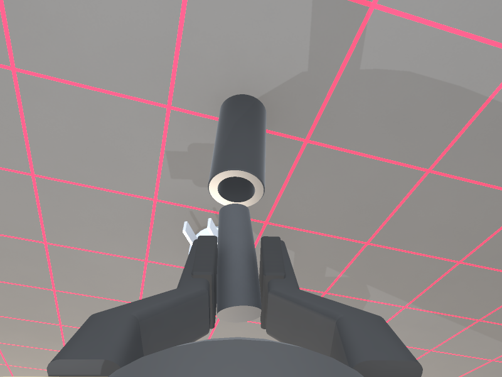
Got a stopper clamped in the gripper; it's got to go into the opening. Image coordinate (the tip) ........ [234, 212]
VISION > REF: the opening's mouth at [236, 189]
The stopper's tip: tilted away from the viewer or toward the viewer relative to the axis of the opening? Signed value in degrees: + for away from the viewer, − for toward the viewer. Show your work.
Tip at [234, 212]
30 mm back along its center line: [239, 303]
If it were straight, that would be at [226, 298]
The difference has a component of 4.8 px away from the viewer
At about 1.77 px/mm, that's 4.8 / 1.77 = 2.7 mm
Its rear end leans asin(2.7 / 30) = 5° that way, so its tip points toward the viewer
So: -5
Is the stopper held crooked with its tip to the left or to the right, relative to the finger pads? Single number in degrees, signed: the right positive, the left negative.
-4
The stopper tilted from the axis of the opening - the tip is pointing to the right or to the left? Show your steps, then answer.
Tip at [234, 212]
30 mm back along its center line: [239, 303]
If it were straight, that would be at [226, 298]
The difference has a component of 13.1 px to the right
At about 3.7 px/mm, that's 13.1 / 3.7 = 3.5 mm
Its rear end leans asin(3.5 / 30) = 7° that way, so its tip points to the left
So: left
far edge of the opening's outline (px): [235, 202]
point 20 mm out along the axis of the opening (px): [232, 238]
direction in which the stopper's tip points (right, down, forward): [-0.07, -0.79, 0.61]
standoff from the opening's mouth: 9.9 mm
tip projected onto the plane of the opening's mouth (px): [236, 189]
